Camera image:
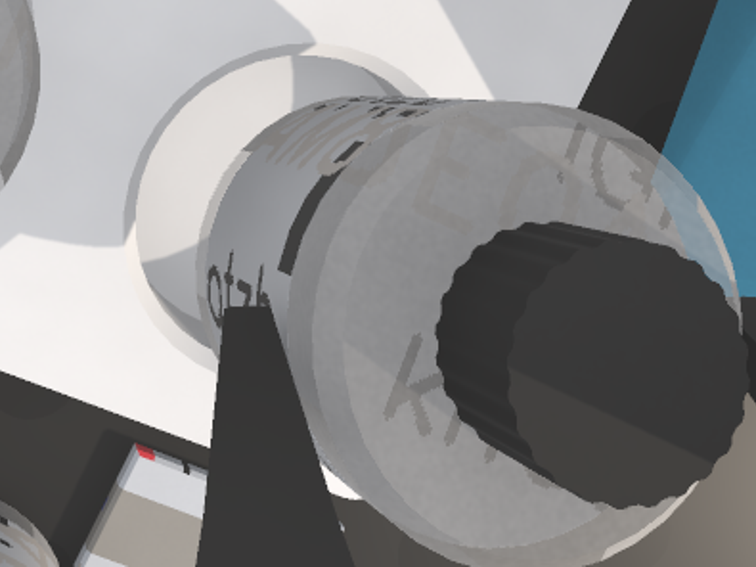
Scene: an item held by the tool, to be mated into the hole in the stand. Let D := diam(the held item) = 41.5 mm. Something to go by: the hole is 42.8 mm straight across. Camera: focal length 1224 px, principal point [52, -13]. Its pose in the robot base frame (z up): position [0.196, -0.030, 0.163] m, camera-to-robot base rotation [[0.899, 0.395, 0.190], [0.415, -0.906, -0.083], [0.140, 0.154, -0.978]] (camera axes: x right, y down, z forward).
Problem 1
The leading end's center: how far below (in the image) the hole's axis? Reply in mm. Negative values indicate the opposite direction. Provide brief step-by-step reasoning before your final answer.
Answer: Leading end at [356, 266], hole at [298, 218]
Gap along the axis ≈ 12.2 mm
Pushed straight in, it lands at [321, 231]
Its miss has a component of 14.4 px toward the bottom of the picture
Scale that way ≈ 7.33 px/mm
Offset = 14.4 / 7.33 = 2.0 mm
So: 2.0
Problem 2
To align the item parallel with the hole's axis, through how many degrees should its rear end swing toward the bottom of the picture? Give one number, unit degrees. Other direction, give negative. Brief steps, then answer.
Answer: Leading end at [356, 266]
50 mm back along its center line: [601, 361]
If it were straight, that would be at [591, 498]
The difference has a component of 128.3 px toward the top of the picture
At about 11.5 px/mm, that's 128.3 / 11.5 = 11.2 mm
Its rear end leans asin(11.2 / 50) = 13° that way, so its leading end points toward the bottom of the picture
So: 13
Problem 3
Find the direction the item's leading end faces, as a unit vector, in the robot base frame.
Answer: [0.08, -0.21, -0.97]
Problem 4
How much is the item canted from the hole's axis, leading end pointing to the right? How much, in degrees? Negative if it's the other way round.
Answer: -1
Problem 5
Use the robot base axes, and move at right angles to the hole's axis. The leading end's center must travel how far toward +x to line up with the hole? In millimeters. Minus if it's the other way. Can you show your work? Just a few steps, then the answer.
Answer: Move to the right ≈ -3.1 mm, along [0.91, 0.42, 0.00]
Move toward the bottom of the picture ≈ -2.0 mm, along [0.42, -0.91, 0.00]
x: -3.1 × 0.91 + -2.0 × 0.42 = -3.7 mm
So: -3.7
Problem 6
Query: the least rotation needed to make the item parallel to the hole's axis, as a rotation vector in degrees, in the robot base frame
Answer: [12, 5, 0]
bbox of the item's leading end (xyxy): [207, 112, 500, 424]
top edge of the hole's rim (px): [304, 58]
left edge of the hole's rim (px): [138, 226]
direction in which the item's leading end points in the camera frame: [-0.15, 0.07, 0.99]
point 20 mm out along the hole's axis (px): [357, 277]
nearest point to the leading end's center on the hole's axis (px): [332, 252]
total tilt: 13°
